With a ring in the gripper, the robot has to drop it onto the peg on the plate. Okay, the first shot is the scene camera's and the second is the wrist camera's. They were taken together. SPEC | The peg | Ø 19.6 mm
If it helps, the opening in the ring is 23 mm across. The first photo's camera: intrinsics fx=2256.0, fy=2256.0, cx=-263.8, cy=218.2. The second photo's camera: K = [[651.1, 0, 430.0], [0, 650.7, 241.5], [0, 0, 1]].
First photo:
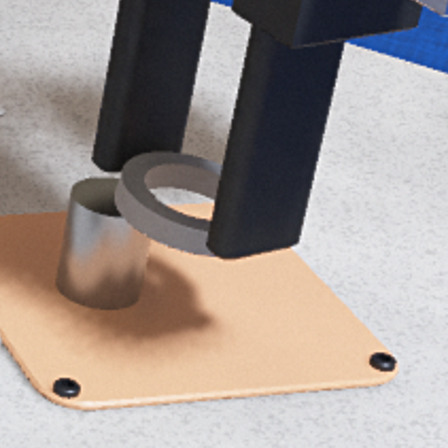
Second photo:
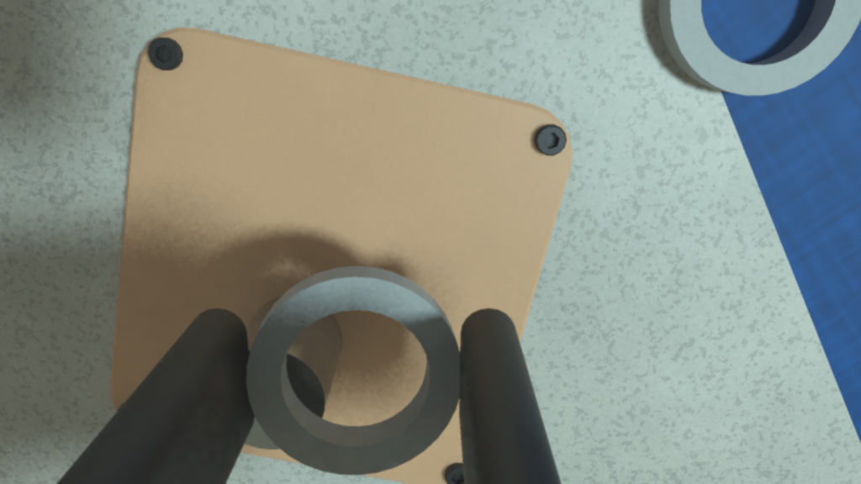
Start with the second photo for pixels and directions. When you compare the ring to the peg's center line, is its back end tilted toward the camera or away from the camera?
Toward
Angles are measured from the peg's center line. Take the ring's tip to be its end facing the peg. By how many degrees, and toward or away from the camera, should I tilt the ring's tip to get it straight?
5 degrees, toward the camera.
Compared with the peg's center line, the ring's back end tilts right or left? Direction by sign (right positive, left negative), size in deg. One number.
4
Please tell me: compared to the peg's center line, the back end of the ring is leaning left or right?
Right
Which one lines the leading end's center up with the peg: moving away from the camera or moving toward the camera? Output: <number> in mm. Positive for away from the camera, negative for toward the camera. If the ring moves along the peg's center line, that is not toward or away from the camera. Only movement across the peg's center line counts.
13.0
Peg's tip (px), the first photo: (114, 197)
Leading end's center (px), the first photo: (187, 215)
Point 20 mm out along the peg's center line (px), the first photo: (129, 117)
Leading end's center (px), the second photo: (357, 363)
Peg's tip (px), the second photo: (267, 400)
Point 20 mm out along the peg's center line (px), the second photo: (234, 475)
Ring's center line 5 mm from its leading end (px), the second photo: (356, 376)
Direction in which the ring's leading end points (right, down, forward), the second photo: [-0.09, -0.24, 0.97]
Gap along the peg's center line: 2.0 mm
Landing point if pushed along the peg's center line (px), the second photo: (358, 357)
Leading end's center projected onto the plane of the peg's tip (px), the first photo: (186, 223)
